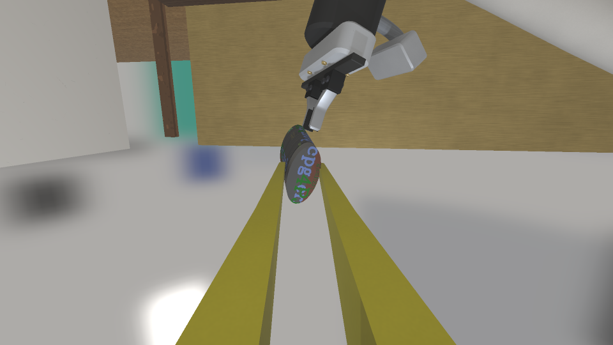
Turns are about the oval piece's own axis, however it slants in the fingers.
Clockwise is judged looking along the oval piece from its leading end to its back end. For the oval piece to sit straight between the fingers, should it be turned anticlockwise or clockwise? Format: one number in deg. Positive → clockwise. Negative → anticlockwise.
14
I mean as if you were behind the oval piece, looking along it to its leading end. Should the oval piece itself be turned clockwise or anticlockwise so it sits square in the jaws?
Anticlockwise
